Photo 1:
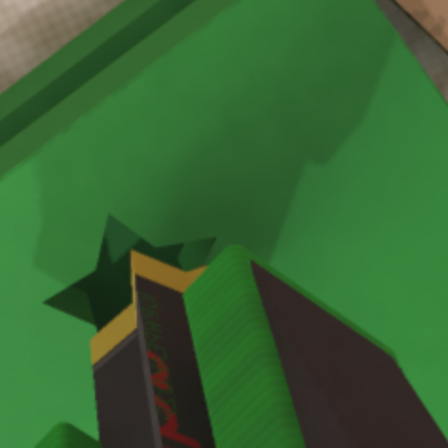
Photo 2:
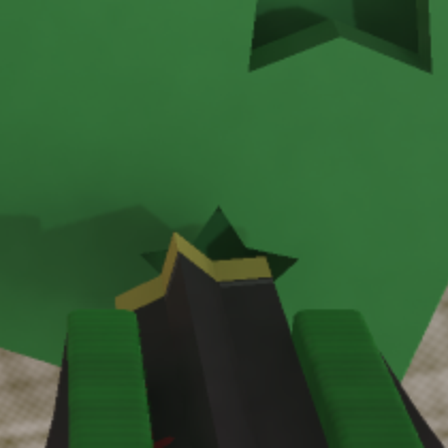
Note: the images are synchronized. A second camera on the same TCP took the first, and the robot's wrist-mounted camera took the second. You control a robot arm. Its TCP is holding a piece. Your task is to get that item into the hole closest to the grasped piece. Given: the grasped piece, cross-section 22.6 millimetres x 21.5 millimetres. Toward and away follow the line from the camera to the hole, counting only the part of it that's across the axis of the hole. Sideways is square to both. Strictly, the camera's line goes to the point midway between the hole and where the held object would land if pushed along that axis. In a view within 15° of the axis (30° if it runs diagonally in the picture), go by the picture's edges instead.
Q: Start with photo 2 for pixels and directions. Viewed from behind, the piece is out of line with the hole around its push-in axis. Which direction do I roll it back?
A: Clockwise
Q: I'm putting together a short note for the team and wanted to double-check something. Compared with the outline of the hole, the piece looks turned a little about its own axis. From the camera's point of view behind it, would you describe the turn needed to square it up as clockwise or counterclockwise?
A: Clockwise
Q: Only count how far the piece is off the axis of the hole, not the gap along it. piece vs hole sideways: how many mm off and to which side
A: 3.6 mm, left
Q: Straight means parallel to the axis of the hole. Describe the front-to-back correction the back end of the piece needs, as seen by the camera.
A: Leaning toward the camera
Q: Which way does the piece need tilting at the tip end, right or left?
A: Right
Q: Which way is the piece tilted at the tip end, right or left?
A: Left
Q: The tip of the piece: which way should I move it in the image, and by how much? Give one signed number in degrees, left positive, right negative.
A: -7°
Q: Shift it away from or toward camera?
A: Away
